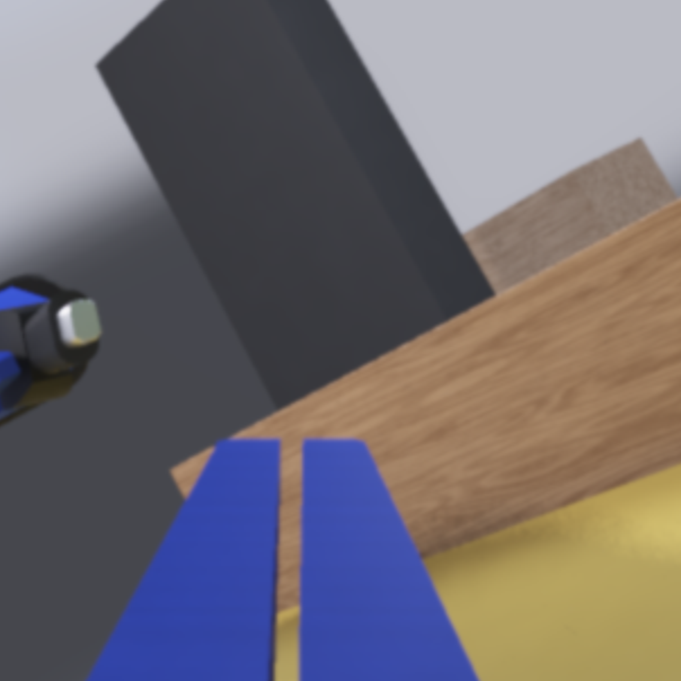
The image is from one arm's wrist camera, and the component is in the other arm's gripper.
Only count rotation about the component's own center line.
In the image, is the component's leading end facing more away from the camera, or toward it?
Toward

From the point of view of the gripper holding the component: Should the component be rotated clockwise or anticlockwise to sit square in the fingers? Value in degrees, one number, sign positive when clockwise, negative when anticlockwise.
15
